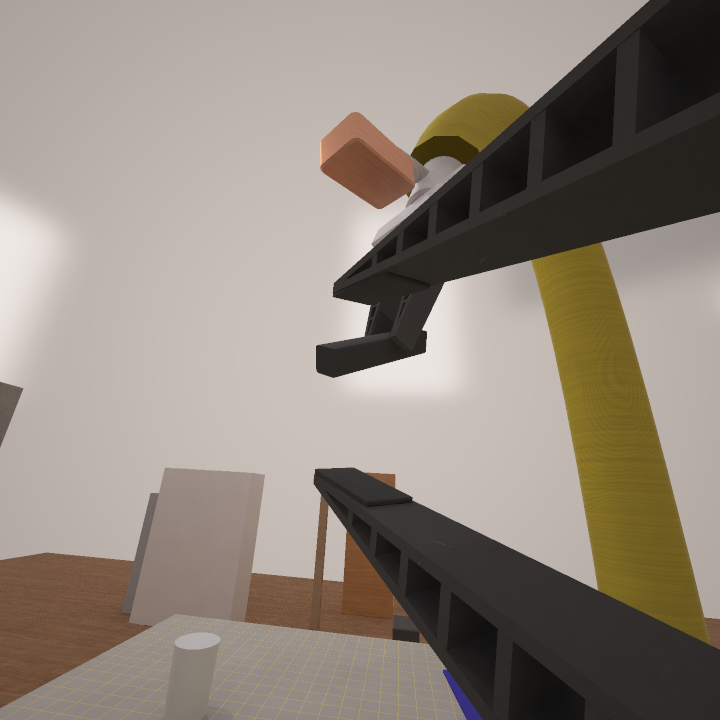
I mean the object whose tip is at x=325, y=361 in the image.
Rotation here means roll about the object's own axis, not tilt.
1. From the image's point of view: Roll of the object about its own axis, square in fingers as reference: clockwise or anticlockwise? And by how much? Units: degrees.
clockwise, 27°
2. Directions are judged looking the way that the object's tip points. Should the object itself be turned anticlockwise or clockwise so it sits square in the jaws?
clockwise
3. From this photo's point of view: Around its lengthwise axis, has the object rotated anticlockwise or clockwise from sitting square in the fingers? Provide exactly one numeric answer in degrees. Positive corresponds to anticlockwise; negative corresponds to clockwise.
-27
